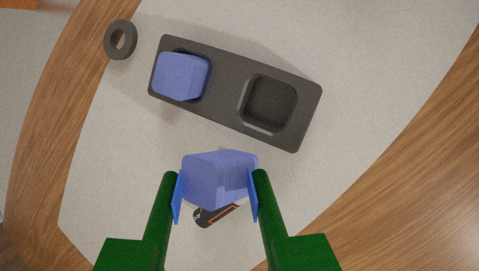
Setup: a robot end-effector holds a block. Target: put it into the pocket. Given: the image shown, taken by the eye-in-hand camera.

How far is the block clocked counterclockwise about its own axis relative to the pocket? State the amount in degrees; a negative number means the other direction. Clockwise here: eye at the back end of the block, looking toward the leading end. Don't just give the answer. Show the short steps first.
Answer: Across its leading end, its midline runs from (237, 191) to (241, 151)
Matched to the pocket, that would run from (232, 188) to (246, 153)
So it's rolled about 18° counterclockwise
Final answer: +18
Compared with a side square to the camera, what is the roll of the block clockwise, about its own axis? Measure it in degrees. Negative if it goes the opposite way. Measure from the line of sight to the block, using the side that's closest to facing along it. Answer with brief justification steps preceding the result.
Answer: Across its leading end, its midline runs from (237, 191) to (241, 151)
Square to the camera, that would run from (245, 191) to (234, 151)
So it's rolled about 25° clockwise
Final answer: +25
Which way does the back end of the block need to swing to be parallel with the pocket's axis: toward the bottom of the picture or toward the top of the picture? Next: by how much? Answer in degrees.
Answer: down, 8 degrees
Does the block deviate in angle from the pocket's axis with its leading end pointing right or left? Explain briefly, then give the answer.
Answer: Leading end at (239, 171)
30 mm back along its center line: (206, 180)
If it were straight, that would be at (223, 192)
The difference has a component of 18.7 px left
At about 1.79 px/mm, that's 18.7 / 1.79 = 10.4 mm
Its back end leans asin(10.4 / 30) = 20° that way, so its leading end points right
Final answer: right
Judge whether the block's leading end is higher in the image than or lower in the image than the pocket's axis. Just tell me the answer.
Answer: lower
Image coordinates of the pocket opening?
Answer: (266, 105)
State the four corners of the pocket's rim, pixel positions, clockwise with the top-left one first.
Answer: (251, 73), (298, 90), (280, 137), (235, 118)
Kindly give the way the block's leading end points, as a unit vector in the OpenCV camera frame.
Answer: [0.59, -0.05, 0.81]
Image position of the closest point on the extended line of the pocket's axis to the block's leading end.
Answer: (263, 106)
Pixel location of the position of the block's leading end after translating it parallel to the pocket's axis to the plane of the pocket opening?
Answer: (242, 167)
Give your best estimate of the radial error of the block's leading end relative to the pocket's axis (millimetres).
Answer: 43.5 mm
